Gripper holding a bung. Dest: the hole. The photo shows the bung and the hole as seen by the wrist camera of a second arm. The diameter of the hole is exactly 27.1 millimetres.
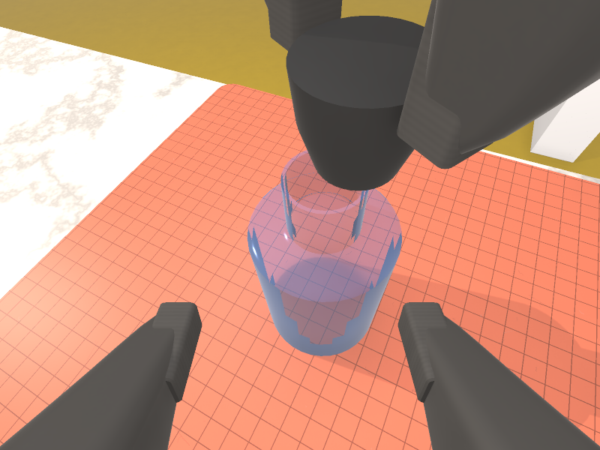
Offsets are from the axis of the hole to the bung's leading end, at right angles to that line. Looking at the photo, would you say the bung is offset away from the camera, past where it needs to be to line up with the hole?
No

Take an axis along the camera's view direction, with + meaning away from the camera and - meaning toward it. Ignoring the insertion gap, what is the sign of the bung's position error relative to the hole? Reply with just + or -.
-

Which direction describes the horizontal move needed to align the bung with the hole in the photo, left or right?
Left
